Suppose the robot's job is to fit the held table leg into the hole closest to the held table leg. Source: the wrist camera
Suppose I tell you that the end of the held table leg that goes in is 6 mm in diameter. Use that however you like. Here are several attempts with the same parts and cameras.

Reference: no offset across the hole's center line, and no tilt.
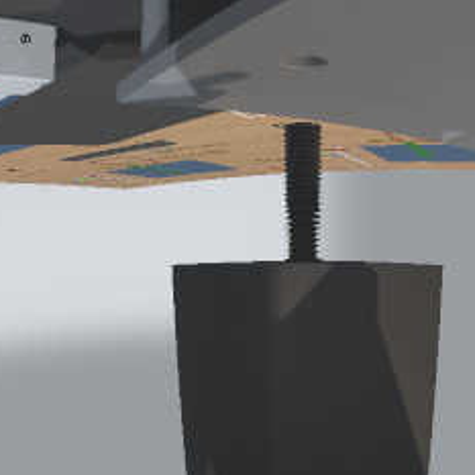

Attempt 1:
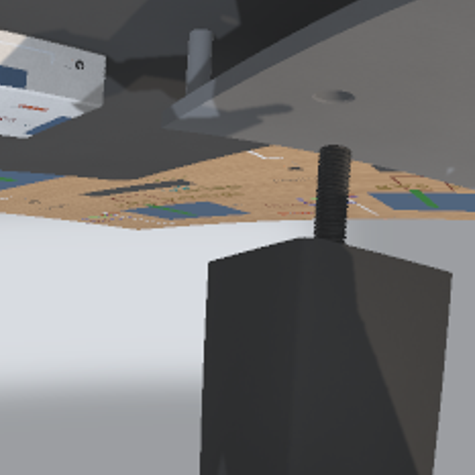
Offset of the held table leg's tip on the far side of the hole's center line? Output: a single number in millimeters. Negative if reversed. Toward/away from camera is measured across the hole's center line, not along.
2
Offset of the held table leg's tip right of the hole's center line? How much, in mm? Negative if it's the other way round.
1
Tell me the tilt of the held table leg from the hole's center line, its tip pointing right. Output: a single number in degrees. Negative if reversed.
2
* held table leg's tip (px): [335, 150]
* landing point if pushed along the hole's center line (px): [336, 100]

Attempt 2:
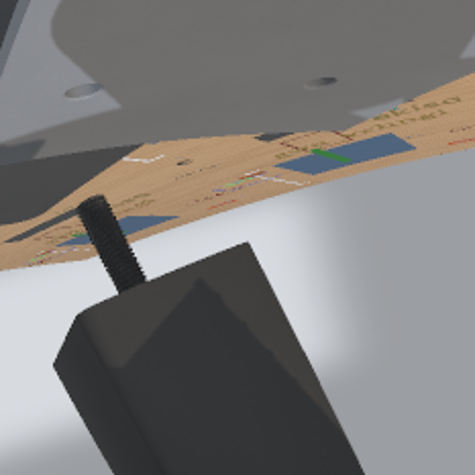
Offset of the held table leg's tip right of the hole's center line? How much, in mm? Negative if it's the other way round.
-3
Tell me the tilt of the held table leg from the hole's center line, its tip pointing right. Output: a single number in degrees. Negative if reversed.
-14
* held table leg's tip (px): [90, 203]
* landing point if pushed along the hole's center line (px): [69, 96]
